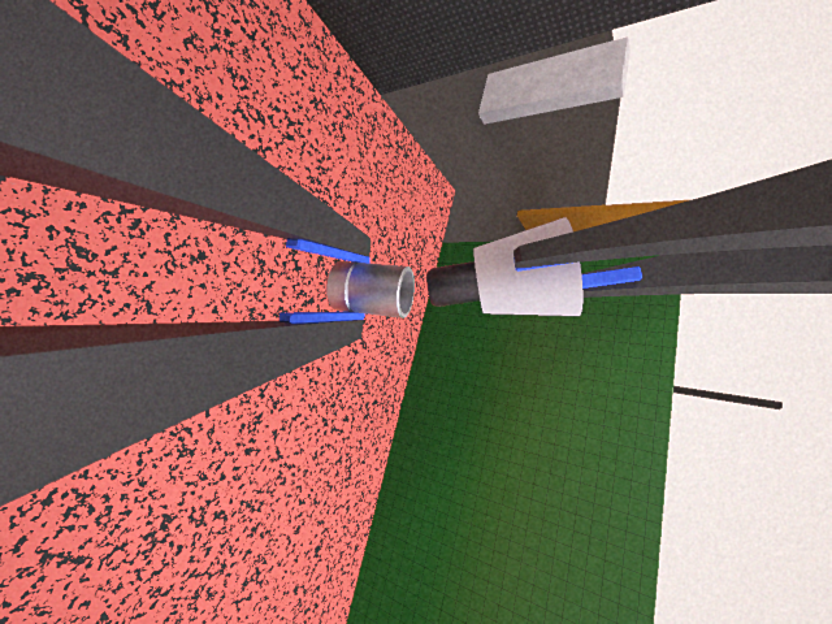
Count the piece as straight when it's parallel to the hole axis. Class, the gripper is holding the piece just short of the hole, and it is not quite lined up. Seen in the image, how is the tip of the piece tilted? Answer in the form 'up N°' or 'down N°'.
down 14°
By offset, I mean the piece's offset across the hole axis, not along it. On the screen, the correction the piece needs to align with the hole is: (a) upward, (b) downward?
(b) downward
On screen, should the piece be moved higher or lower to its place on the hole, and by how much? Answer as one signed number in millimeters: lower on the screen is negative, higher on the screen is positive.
-2 mm
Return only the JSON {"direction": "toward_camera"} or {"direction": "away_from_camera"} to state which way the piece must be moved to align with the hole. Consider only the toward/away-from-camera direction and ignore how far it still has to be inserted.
{"direction": "toward_camera"}
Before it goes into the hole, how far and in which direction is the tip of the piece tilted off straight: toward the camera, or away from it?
5° toward the camera
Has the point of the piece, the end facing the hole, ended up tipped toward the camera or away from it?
Toward the camera
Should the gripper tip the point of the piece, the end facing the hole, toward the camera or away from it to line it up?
Away from it
